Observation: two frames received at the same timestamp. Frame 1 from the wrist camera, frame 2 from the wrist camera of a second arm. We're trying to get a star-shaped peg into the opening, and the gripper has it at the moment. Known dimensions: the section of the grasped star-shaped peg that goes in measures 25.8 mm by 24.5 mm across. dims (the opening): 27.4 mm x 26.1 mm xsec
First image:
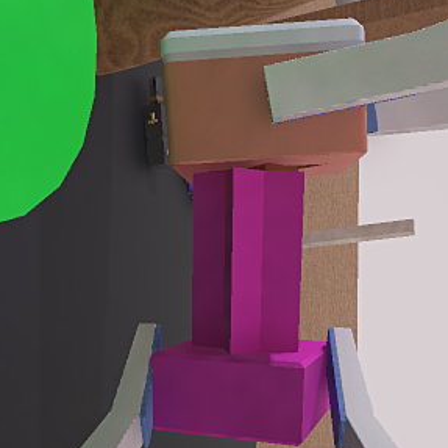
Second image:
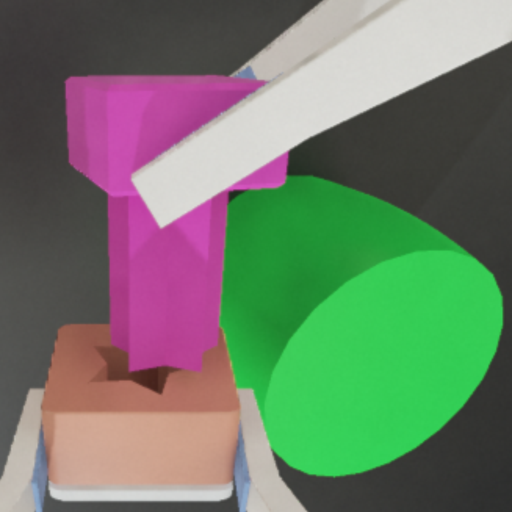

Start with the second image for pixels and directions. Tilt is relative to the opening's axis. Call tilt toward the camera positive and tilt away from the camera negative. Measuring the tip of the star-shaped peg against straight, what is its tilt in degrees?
+5°
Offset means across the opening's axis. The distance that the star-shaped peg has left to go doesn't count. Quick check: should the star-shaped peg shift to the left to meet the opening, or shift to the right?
It should shift to the left.
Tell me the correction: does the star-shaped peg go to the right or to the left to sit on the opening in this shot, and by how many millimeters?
To the left, 5.5 millimeters
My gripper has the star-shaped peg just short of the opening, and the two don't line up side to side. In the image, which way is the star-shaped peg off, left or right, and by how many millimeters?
Right, 5.5 mm
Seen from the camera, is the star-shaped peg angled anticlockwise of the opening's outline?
Yes
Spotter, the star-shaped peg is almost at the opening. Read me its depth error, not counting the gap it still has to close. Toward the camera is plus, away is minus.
-3.4 mm
